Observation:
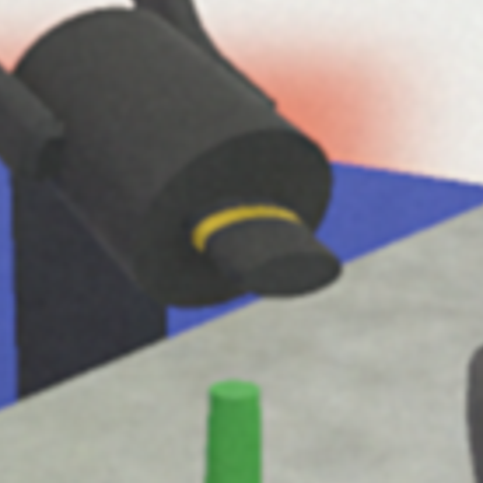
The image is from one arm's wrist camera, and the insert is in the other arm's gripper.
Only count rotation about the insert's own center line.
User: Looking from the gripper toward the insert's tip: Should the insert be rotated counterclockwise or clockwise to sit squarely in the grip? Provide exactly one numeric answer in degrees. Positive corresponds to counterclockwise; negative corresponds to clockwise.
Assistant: -11

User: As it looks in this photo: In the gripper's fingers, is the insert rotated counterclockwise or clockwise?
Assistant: clockwise

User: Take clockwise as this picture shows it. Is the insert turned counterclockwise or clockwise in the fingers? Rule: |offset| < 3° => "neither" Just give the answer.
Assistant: clockwise

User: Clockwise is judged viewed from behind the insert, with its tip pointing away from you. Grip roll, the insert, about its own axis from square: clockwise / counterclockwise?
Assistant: counterclockwise
